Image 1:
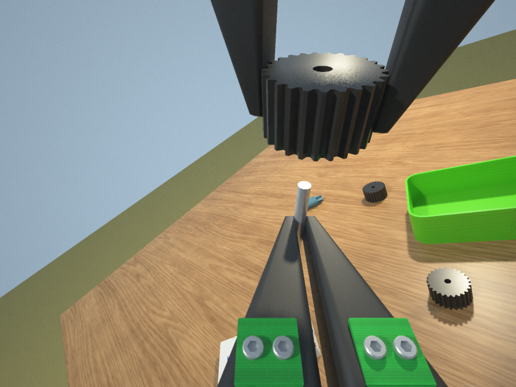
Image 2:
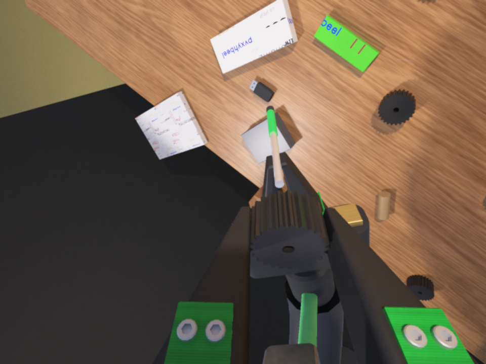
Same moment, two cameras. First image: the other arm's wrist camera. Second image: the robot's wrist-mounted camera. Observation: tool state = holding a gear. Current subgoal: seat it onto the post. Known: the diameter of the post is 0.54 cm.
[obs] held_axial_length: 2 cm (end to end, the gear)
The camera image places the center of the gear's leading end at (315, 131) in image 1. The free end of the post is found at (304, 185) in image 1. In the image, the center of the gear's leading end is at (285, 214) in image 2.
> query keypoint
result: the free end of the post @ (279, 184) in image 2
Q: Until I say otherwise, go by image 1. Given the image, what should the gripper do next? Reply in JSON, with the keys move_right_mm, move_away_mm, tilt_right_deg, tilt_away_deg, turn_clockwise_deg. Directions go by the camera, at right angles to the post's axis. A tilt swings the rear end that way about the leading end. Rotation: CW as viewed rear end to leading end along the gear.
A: {"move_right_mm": -1.0, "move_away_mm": 0.5, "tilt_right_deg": 2, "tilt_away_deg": 3, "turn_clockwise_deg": 0}
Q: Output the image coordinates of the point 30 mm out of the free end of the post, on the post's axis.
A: (314, 112)
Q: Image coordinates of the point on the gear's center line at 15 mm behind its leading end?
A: (320, 87)
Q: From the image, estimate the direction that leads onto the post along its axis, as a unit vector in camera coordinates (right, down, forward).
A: [0.00, 0.78, 0.63]
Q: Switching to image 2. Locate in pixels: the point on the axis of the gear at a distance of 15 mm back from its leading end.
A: (287, 239)
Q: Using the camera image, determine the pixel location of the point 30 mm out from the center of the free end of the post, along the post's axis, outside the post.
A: (284, 223)
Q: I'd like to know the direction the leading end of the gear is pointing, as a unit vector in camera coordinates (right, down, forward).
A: [0.06, -0.68, 0.73]
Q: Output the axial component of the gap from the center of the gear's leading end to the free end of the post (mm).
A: 24
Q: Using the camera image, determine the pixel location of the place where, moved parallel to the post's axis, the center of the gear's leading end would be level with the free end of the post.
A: (281, 184)
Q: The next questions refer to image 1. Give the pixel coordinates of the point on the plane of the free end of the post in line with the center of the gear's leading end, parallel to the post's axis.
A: (307, 186)
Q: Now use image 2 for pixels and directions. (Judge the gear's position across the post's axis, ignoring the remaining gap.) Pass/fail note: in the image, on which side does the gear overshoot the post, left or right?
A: Right
